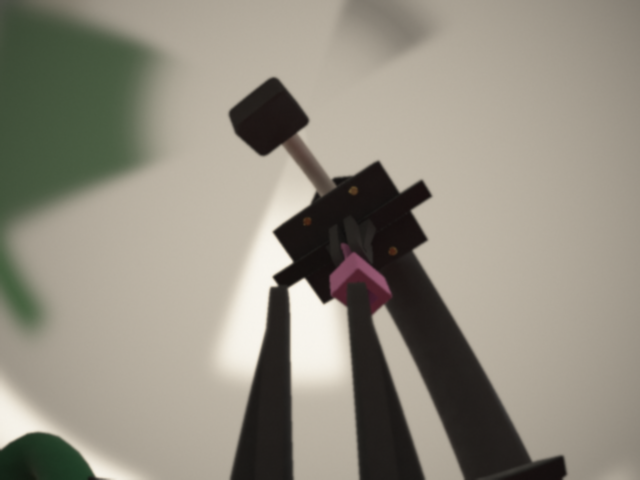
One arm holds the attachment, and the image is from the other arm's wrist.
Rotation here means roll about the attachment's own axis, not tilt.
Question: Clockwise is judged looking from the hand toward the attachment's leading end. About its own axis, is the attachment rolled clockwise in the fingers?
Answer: yes
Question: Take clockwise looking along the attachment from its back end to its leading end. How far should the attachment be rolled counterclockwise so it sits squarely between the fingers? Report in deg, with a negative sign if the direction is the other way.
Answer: +14.6
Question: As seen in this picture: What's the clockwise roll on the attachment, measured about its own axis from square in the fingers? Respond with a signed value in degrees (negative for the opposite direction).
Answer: -14.6
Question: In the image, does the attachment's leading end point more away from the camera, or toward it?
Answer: toward
